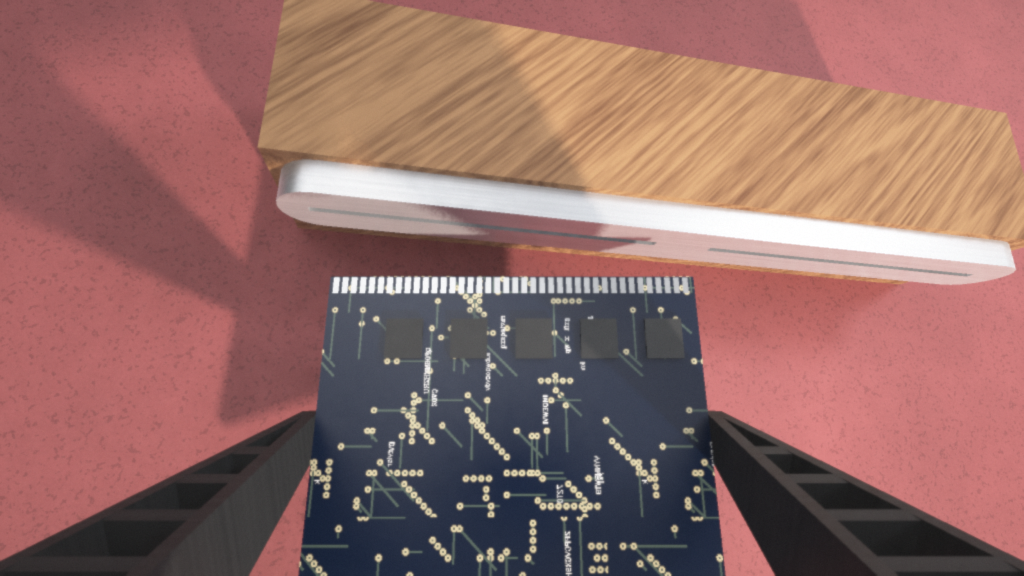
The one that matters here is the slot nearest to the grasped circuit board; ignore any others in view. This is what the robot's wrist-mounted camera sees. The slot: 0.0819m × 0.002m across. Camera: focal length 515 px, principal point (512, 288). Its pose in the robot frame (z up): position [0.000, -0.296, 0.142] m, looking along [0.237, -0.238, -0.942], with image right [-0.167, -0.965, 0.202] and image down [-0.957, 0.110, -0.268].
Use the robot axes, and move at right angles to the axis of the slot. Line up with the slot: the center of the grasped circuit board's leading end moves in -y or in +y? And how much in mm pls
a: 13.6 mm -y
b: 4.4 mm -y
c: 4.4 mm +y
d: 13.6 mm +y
c
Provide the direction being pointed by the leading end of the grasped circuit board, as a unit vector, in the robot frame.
[0.98, -0.17, -0.02]
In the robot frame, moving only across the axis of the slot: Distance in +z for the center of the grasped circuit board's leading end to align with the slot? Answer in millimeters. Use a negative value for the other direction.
-1.4
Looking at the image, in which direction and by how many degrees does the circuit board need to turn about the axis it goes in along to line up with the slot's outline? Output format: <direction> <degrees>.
clockwise 11.6
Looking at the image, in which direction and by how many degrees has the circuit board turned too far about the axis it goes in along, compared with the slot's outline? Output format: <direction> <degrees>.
counterclockwise 11.6
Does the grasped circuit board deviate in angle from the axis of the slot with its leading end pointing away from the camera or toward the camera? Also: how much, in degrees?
Away, 0.9 degrees
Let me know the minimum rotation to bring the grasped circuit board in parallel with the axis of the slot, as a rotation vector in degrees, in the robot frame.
[0, -1, -1]
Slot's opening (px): (493, 227)
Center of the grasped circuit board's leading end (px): (512, 277)
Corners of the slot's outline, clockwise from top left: (314, 207), (651, 241), (648, 244), (316, 211)
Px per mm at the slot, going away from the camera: 1.7
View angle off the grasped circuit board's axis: 71.8 degrees
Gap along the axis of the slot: 12.2 mm
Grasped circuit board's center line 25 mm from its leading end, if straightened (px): (509, 389)
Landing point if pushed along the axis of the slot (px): (513, 227)
